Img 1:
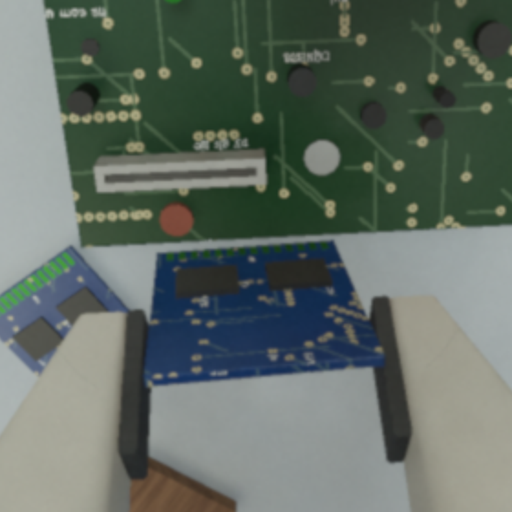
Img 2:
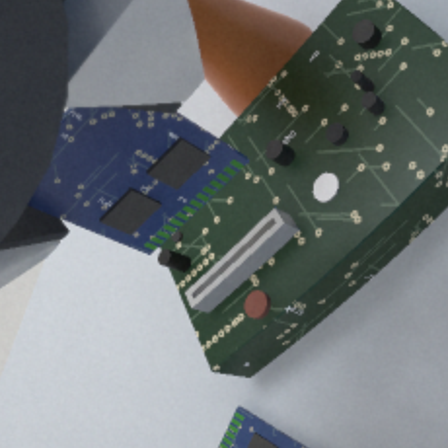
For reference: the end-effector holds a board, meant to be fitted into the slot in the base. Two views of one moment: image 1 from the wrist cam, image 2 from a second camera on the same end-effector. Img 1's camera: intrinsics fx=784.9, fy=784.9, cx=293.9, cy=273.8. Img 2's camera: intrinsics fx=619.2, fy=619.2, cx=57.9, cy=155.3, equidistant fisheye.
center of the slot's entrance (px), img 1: (180, 175)
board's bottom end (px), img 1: (246, 250)
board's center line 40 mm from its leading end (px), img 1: (266, 371)
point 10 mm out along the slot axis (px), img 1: (177, 191)
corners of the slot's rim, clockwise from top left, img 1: (103, 174), (256, 167), (257, 176), (104, 183)
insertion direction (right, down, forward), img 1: [-0.06, -0.41, 0.91]
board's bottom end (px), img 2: (197, 208)
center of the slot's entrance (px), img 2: (232, 259)
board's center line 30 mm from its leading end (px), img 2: (92, 154)
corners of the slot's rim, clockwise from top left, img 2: (191, 293), (272, 217), (276, 222), (193, 299)
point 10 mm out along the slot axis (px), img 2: (207, 250)
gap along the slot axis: 29 mm
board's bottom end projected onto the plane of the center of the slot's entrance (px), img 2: (275, 241)
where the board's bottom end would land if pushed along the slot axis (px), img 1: (245, 195)

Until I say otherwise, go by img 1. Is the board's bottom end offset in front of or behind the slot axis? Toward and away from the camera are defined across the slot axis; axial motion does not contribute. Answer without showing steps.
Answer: behind

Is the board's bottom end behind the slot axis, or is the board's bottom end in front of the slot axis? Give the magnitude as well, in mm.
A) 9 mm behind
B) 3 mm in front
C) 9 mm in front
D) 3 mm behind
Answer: D

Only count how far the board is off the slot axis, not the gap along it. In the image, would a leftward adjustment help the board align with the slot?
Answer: Yes

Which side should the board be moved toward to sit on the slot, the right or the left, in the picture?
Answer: left

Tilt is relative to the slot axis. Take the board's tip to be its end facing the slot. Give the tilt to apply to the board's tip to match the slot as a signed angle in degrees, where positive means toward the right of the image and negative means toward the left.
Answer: +3°

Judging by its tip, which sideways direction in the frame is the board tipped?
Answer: Left

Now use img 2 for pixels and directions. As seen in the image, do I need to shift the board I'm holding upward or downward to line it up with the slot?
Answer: downward

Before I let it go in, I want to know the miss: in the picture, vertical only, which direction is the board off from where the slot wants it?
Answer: Up

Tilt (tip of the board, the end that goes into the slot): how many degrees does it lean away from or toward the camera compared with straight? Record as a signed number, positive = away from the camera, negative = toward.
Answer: 2°

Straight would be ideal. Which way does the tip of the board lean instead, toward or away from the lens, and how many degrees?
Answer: Away from the lens, 2°
